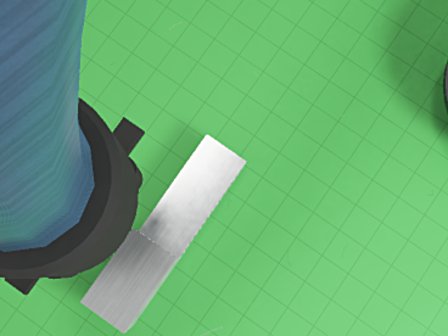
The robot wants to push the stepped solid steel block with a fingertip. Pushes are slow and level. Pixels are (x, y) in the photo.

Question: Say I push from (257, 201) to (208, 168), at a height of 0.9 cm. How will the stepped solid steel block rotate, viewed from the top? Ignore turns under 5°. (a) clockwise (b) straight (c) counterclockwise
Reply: c
